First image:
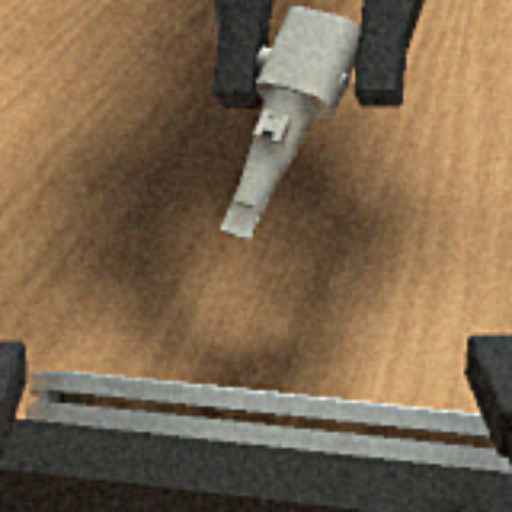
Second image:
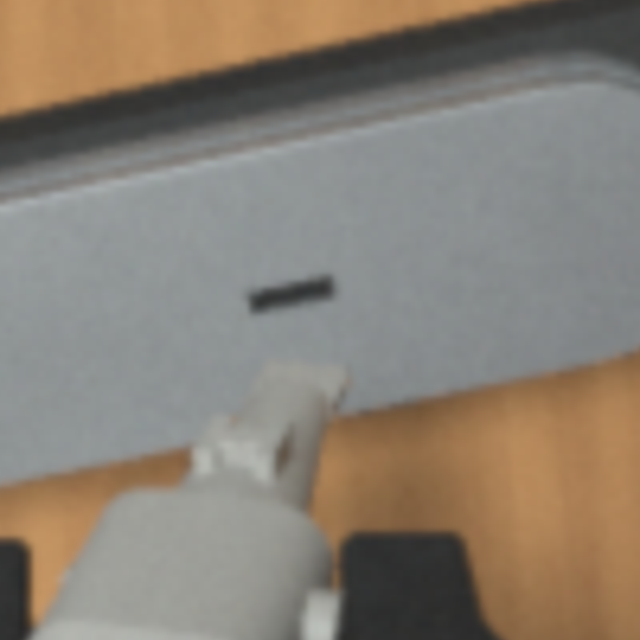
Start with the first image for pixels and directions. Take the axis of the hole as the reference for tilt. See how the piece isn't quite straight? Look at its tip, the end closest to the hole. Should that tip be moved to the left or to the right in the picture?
Right
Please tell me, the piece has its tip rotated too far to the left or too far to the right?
Too far to the left.
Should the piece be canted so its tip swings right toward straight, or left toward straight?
Right
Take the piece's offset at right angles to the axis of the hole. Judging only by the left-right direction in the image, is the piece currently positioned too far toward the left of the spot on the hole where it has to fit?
Yes
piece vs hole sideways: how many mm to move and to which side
1.4 mm, right
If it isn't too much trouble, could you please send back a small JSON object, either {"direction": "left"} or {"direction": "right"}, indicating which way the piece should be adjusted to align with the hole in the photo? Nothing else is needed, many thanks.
{"direction": "right"}
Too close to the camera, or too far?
Too close.
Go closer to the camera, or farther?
Farther.
